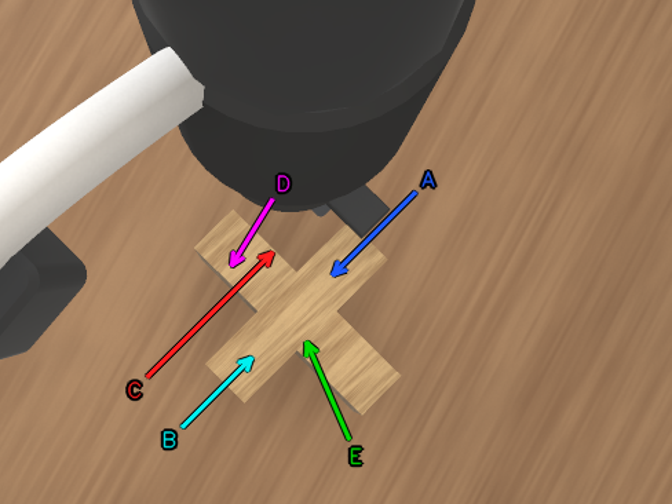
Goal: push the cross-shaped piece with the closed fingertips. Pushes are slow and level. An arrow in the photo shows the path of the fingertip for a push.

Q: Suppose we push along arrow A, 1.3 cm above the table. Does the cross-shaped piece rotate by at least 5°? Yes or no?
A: No
